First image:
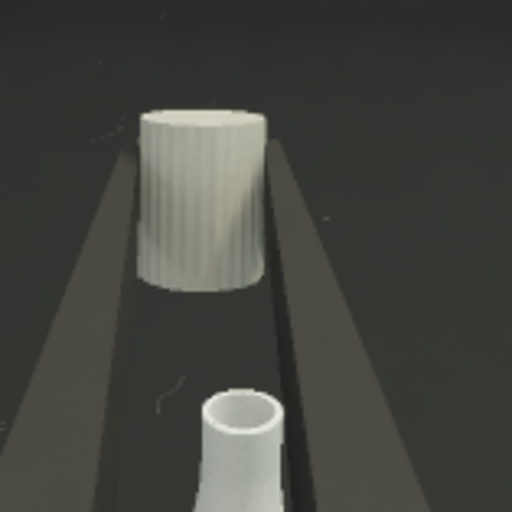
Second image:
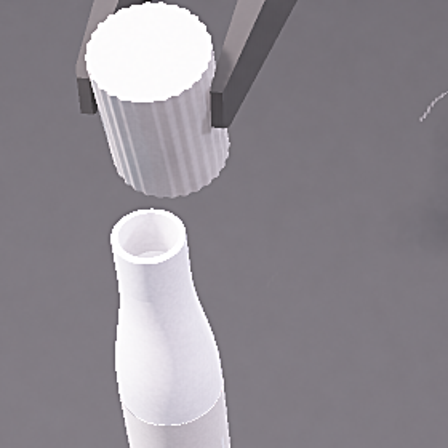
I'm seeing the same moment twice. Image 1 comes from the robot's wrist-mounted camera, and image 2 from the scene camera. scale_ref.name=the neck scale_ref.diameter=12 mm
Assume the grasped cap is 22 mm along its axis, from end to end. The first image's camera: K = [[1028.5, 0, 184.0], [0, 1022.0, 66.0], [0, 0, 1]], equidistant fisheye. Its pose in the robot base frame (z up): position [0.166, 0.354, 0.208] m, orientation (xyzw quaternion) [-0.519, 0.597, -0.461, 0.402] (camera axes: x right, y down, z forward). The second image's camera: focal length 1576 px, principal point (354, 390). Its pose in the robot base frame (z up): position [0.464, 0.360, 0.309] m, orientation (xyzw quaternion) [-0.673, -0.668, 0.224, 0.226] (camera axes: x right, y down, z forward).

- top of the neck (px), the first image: (242, 410)
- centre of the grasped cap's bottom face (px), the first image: (200, 273)
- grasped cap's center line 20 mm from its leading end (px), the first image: (202, 134)
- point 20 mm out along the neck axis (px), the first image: (245, 292)
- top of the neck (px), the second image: (148, 235)
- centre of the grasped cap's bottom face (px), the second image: (171, 149)
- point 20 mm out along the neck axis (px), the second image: (134, 144)
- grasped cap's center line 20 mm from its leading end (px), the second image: (151, 62)
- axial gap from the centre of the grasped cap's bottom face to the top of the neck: 21.9 mm
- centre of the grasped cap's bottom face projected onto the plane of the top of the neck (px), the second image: (184, 249)
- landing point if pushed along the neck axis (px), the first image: (199, 402)

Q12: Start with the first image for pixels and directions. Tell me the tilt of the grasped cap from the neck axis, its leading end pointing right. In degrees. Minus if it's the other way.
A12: 0

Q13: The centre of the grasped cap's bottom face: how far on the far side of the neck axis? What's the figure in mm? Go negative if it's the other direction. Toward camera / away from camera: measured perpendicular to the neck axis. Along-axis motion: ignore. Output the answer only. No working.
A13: 1.9

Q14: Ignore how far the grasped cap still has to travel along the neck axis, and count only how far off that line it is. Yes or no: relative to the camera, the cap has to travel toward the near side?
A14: Yes

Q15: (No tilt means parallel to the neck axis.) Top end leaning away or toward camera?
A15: away

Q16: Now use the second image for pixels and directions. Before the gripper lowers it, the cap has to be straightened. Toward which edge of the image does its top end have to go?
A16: Right

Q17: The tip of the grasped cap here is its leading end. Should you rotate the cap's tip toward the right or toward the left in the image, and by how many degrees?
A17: Toward the left, 4°
